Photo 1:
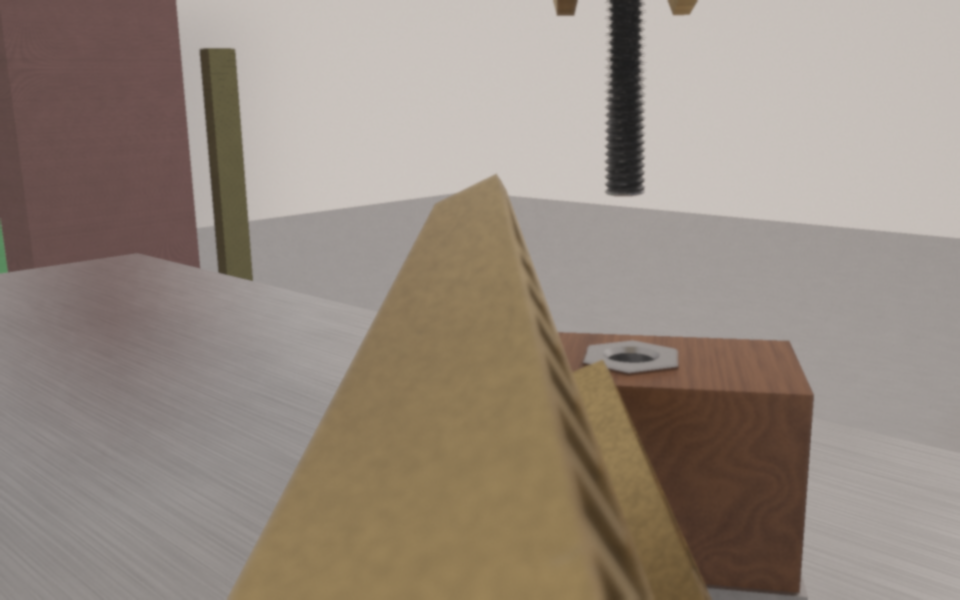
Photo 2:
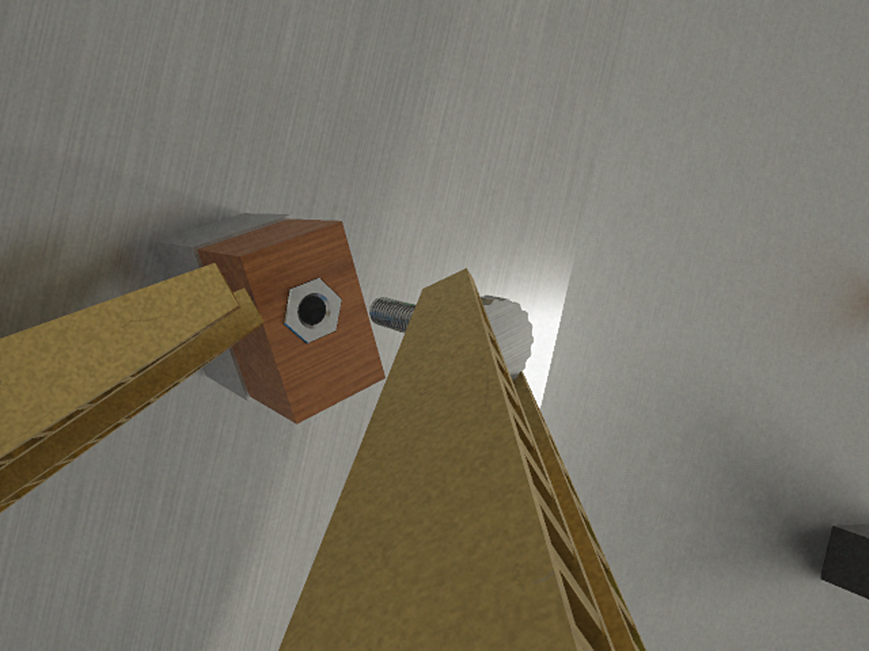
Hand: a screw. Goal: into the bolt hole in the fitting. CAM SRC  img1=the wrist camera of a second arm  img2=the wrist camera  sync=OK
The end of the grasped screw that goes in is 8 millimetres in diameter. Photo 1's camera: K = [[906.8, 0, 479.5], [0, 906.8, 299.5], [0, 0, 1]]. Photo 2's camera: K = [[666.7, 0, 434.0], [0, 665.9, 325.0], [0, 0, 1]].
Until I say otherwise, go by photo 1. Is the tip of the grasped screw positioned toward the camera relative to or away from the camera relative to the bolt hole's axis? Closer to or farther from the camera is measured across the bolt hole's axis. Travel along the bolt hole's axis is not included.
Away
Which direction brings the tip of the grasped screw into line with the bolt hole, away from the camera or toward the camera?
Toward
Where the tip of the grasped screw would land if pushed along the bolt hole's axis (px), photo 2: (327, 298)
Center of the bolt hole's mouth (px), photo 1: (631, 354)
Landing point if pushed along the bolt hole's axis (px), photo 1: (621, 346)
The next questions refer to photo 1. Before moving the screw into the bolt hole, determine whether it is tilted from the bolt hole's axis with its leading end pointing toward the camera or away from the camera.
Away
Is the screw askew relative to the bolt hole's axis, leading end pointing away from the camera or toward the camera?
Away
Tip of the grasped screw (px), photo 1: (624, 193)
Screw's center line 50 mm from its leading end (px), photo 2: (496, 343)
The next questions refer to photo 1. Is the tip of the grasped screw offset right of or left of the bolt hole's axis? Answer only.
Left
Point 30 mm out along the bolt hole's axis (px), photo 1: (634, 201)
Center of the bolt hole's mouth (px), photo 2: (314, 311)
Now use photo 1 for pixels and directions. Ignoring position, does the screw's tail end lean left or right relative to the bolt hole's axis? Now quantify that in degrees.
Left, 1°
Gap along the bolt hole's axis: 31 mm
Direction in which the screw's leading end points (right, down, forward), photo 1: [0.04, 0.96, 0.28]
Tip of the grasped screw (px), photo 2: (381, 311)
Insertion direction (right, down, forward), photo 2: [-0.60, -0.14, 0.79]
